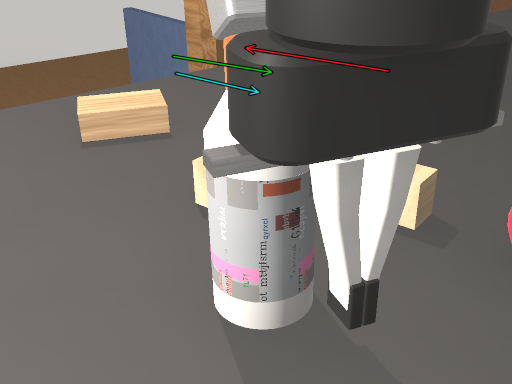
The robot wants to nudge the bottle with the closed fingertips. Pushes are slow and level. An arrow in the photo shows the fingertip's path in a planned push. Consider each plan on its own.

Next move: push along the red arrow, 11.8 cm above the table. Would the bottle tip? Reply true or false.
true

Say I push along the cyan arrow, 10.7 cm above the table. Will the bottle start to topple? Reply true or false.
true
